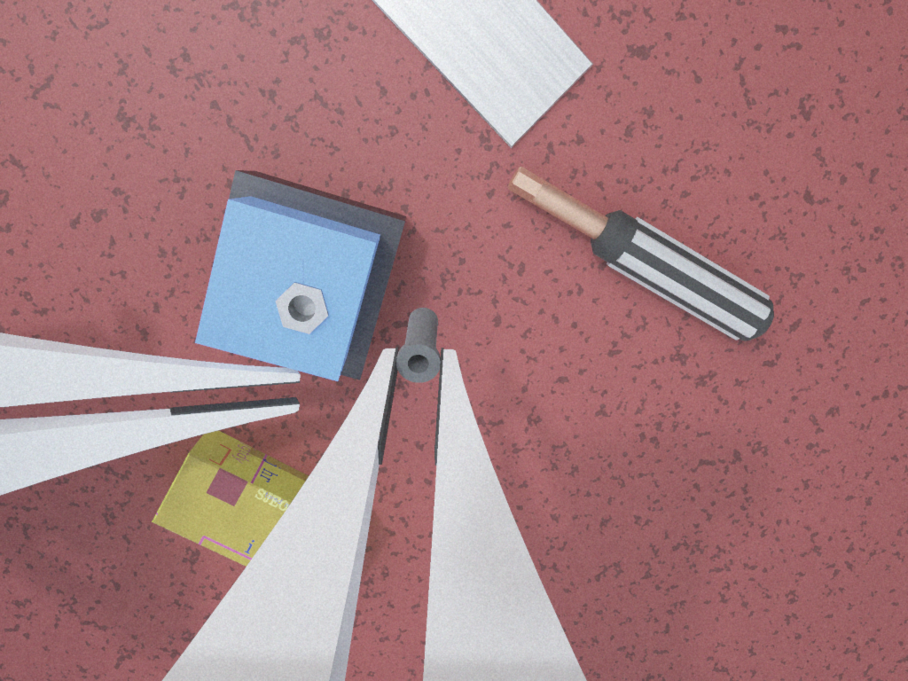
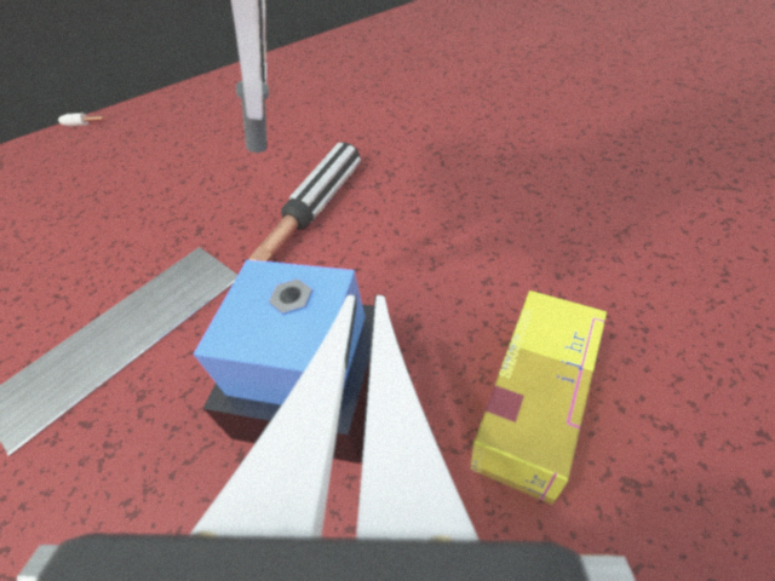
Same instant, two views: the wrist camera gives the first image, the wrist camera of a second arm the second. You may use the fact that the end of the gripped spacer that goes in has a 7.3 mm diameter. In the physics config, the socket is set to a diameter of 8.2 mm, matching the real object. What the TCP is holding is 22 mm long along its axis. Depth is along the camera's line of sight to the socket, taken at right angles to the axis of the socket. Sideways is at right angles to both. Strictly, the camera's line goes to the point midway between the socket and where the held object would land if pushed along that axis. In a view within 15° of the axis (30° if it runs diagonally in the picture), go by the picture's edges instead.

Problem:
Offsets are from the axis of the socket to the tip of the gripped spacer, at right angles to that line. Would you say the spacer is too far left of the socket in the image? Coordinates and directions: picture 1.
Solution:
No
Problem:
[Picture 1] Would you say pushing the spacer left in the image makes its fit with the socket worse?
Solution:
No
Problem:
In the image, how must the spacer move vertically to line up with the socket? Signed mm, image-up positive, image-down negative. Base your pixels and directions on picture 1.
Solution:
-4 mm
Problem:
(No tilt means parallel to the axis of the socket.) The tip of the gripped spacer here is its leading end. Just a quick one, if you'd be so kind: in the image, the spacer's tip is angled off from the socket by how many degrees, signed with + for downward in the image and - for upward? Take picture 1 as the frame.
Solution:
-15°
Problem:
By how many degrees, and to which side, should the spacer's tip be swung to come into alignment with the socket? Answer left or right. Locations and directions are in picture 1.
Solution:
4 degrees, left
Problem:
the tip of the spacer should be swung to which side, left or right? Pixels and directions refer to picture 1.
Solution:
left
